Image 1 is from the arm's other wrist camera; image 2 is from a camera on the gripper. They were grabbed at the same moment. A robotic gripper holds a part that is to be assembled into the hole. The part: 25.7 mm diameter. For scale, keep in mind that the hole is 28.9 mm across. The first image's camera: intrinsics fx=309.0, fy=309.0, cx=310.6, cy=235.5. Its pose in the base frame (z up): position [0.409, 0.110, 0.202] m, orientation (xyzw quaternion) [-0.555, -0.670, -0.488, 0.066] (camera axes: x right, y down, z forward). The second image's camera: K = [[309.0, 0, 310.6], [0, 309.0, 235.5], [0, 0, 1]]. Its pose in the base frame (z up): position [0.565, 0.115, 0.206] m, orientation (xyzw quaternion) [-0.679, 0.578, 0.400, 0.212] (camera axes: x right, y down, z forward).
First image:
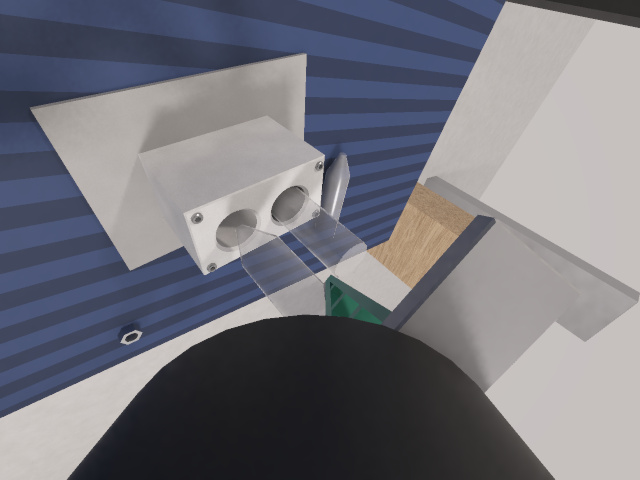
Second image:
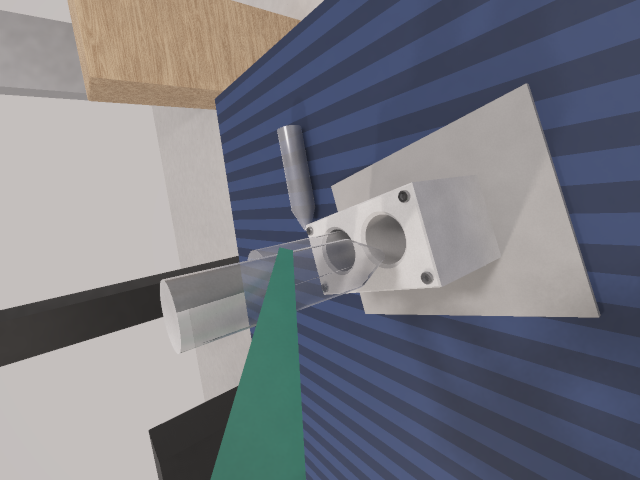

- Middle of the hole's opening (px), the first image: (238, 230)
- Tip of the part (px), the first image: (240, 228)
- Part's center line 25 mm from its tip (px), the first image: (263, 255)
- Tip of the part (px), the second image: (380, 255)
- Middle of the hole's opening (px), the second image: (382, 240)
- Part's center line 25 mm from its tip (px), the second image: (347, 264)
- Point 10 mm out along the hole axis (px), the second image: (370, 243)
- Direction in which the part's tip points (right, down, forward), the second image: [0.80, -0.16, 0.59]
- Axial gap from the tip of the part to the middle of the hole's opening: 6.2 mm
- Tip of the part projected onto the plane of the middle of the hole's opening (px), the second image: (387, 252)
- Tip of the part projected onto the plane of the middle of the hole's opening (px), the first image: (235, 223)
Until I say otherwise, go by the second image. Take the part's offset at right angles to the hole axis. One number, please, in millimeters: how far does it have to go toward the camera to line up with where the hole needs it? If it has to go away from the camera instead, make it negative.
-1.0 mm
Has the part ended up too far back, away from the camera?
No
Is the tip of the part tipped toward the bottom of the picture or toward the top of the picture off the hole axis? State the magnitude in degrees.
Down, 1°
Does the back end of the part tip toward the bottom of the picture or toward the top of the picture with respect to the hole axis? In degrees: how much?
Up, 1°
